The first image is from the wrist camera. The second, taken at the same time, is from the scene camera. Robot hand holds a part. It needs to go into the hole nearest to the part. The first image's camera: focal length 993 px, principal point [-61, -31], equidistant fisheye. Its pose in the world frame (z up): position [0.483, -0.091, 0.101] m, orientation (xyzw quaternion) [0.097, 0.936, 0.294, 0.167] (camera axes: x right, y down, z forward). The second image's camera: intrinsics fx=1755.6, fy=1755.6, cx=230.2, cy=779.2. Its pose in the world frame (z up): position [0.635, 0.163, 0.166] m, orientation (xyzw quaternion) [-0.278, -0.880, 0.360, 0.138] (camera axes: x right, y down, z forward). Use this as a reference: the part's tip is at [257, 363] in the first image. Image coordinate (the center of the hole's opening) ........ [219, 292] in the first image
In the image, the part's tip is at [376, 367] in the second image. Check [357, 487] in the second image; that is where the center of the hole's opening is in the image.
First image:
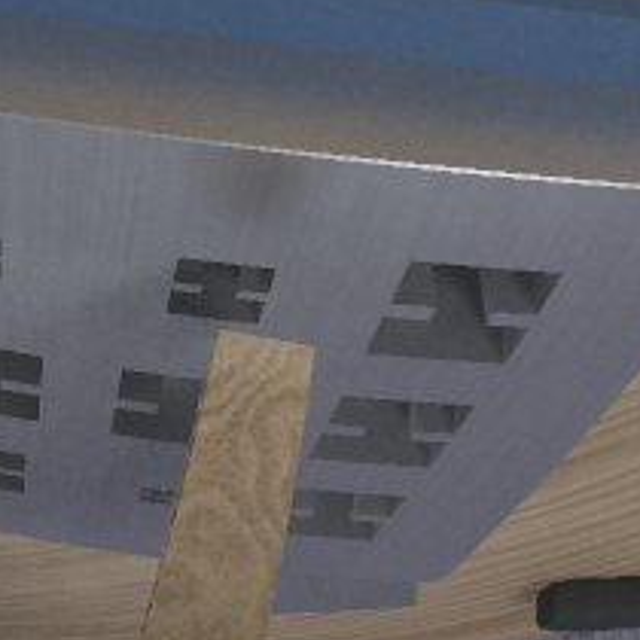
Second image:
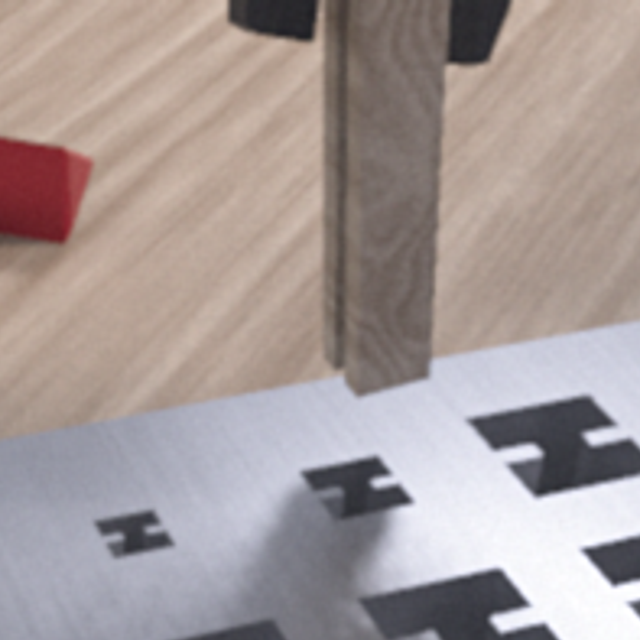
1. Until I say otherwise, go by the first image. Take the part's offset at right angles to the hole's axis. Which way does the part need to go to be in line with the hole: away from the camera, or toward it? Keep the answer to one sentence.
It needs to go away from the camera.

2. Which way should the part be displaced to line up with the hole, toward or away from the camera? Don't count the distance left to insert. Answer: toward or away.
away

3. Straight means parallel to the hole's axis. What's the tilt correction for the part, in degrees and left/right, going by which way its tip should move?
5° left

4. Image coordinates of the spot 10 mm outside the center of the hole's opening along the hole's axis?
[213, 357]

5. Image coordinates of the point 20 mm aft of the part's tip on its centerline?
[226, 520]

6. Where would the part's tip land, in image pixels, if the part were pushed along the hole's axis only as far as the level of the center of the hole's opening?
[263, 266]

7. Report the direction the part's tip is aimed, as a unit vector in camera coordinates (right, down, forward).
[0.34, -0.57, 0.75]

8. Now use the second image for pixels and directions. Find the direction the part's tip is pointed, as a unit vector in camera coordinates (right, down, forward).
[0.04, 0.69, 0.72]

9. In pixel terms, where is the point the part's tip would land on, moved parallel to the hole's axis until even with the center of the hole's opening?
[366, 455]

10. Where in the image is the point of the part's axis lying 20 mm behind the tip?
[379, 233]

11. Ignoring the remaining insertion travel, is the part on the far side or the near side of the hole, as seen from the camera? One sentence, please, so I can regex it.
It is on the far side.

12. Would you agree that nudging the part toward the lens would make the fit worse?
No
